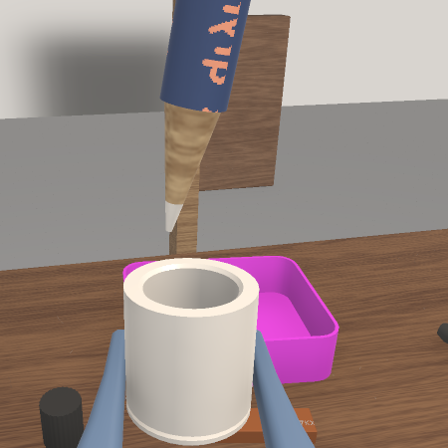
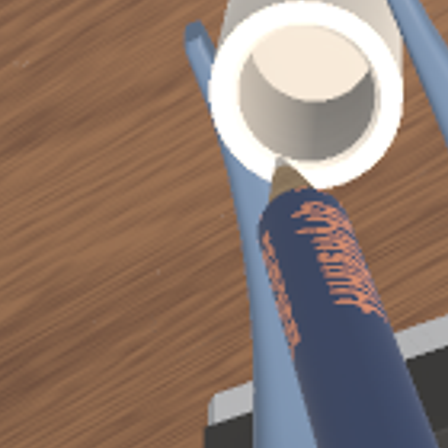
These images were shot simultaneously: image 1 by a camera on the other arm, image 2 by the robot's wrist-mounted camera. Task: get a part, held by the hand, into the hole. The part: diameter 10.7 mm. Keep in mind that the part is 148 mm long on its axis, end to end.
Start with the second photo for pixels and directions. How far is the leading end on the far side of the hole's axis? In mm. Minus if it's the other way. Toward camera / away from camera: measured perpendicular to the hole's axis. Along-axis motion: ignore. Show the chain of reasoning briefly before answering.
The second photo: leading end at [279, 160], hole at [306, 98]
The first photo: leading end at [168, 230], hole at [190, 284]
Let g be the gap along the axis, d the offset away from the second photo's camera, and s the offset to the right in the second photo
s ≈ -2.4 mm
In the second photo it looks 7.9 mm out along the axis: 0.34 g + 0.94 d + 0.01 s = 7.9
In the first photo it looks 9.1 mm out along the axis: 0.9 g - 0.39 d - 0.18 s = 9.1
Solving: g = 11.5 mm, d = 4.3 mm
Answer: +4.3
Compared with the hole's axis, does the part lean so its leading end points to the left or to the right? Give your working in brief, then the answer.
Leading end at [279, 160]
50 mm back along its center line: [341, 342]
If it were straight, that would be at [255, 348]
The difference has a component of 84.7 px to the right
At about 9.83 px/mm, that's 84.7 / 9.83 = 8.6 mm
Its rear end leans asin(8.6 / 50) = 10° that way, so its leading end points to the left
Answer: Left
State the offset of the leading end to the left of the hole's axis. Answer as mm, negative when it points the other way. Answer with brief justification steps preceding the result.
Leading end at [279, 160], hole at [306, 98]
Gap along the axis ≈ 11.4 mm
Pushed straight in, it lands at [284, 126]
Its miss has a component of 18.8 px to the left
Scale that way ≈ 7.76 px/mm
Offset = 18.8 / 7.76 = 2.4 mm
Answer: +2.4
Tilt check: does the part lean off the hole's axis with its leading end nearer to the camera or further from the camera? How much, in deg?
Further, 2°
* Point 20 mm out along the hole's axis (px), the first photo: [193, 178]
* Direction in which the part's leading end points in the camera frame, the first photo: [-0.17, 0.90, 0.40]
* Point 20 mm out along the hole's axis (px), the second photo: [300, 157]
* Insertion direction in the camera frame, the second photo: [-0.03, -0.59, 0.81]
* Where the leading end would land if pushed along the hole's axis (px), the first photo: [168, 290]
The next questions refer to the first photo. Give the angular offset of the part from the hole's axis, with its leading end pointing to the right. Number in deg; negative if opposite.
-10
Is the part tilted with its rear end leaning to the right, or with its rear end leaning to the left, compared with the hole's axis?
Right
